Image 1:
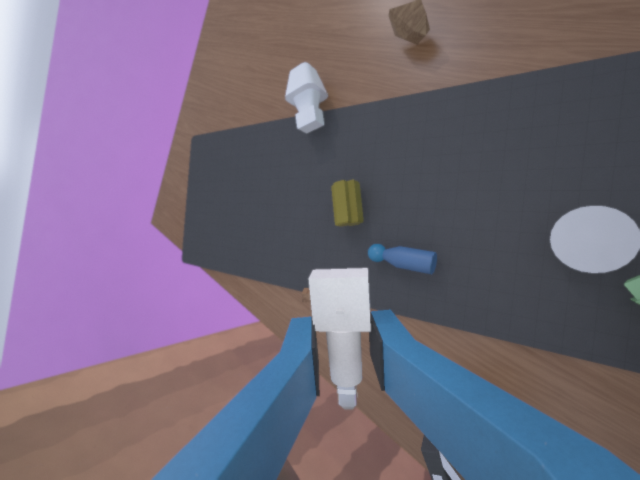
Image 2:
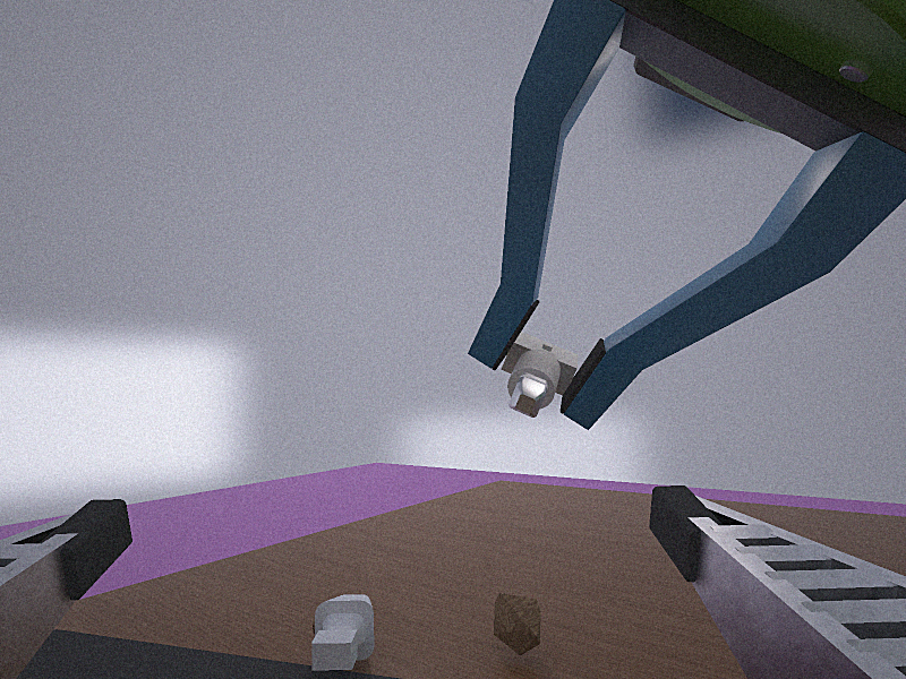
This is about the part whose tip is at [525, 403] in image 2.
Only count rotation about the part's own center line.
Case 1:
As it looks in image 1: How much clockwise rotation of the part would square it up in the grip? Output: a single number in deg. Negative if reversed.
-10
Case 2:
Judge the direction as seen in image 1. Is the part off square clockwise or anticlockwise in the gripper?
Clockwise
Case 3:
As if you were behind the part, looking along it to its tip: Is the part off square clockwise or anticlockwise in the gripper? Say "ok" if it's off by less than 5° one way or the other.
Clockwise
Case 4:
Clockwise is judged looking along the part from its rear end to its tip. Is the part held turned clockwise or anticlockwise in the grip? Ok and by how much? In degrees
Clockwise, 10°
